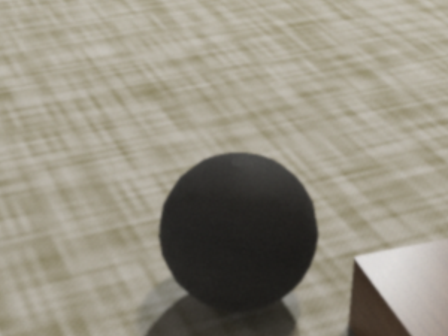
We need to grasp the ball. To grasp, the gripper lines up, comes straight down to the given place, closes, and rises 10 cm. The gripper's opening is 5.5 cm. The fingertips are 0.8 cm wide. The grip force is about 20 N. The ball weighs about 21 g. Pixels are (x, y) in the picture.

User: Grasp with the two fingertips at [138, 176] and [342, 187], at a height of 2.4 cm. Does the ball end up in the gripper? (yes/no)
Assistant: no
